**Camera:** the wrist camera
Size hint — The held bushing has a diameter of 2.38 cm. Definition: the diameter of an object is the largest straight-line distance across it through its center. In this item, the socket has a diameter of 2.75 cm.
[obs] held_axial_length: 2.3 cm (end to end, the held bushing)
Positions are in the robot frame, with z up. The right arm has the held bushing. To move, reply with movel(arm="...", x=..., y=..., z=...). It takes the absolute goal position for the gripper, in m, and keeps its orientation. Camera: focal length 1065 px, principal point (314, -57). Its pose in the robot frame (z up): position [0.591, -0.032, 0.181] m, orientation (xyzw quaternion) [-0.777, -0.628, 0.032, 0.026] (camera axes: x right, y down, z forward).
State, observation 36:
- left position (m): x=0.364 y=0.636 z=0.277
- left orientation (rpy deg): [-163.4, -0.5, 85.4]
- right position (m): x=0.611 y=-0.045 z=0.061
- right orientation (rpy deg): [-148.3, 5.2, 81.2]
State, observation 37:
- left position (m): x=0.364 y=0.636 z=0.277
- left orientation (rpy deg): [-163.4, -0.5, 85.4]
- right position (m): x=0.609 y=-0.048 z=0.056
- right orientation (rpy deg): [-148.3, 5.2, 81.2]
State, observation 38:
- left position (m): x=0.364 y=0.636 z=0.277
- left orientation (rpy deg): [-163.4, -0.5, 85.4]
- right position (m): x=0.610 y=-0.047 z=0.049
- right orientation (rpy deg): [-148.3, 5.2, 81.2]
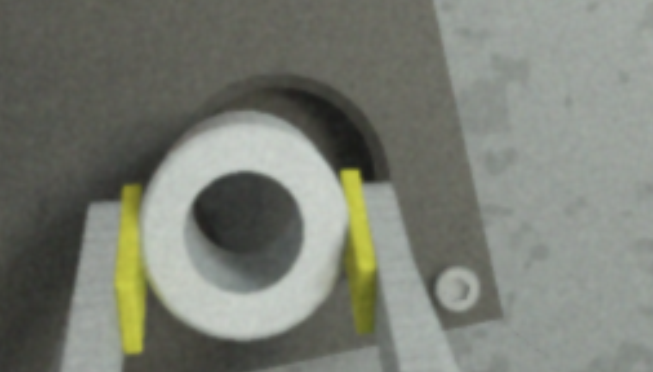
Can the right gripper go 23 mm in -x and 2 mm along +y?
movel(arm="right", x=0.587, y=-0.045, z=0.049)

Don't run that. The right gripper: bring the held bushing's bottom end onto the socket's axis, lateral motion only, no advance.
movel(arm="right", x=0.610, y=-0.043, z=0.049)
